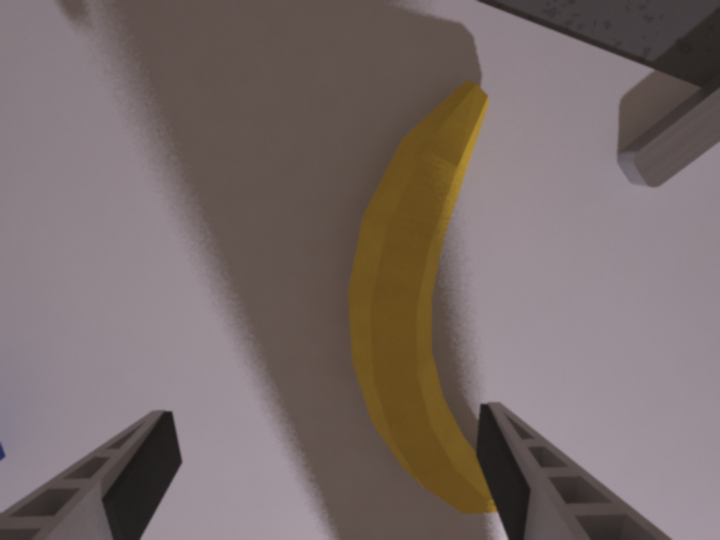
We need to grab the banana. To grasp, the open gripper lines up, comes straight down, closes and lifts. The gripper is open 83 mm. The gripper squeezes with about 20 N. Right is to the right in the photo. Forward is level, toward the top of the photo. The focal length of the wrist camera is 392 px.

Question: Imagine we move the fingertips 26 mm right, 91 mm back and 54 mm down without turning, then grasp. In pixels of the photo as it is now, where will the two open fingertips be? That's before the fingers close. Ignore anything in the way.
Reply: (307, 512) and (480, 508)

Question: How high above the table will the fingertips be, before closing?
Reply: 6 mm

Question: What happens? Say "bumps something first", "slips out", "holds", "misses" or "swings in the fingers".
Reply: bumps something first

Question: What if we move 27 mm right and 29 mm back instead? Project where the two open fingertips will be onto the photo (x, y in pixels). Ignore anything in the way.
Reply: (280, 516) and (556, 509)

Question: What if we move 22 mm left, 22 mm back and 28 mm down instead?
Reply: (160, 431) and (388, 426)

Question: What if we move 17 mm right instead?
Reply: (239, 436) and (537, 428)
